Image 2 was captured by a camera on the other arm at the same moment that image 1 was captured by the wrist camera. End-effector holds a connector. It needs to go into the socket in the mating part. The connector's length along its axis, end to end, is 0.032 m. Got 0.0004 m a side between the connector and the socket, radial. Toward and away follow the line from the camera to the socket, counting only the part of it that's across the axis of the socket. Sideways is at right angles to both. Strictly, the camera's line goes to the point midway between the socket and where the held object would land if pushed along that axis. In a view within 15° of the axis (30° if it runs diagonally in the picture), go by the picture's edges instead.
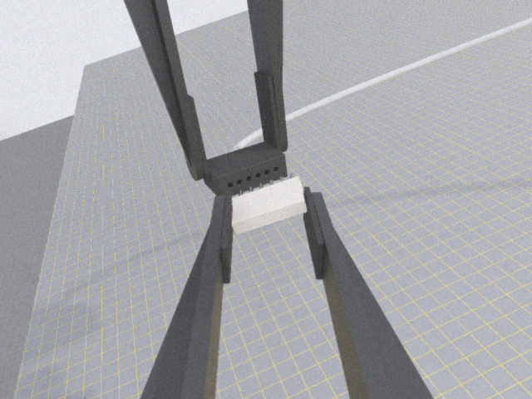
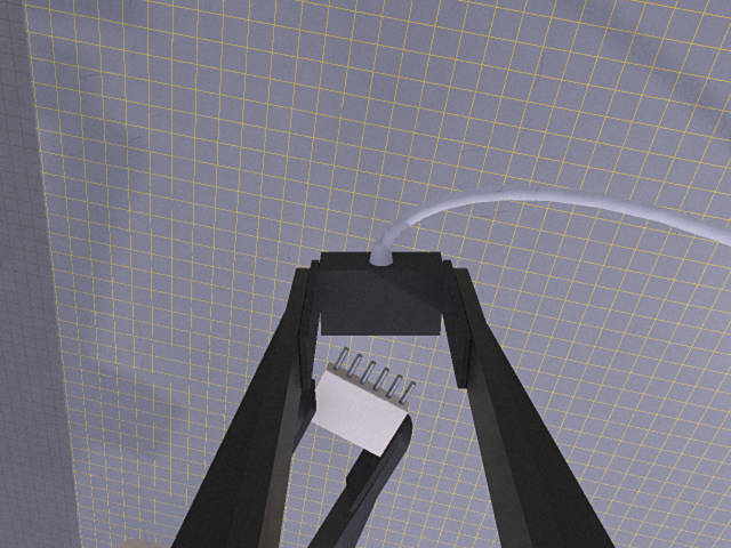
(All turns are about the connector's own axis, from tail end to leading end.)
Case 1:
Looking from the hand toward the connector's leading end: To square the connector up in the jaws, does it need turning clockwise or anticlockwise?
clockwise

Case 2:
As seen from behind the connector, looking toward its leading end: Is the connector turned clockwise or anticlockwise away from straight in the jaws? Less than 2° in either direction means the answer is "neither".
anticlockwise

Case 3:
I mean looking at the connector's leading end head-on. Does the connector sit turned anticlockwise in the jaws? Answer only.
no
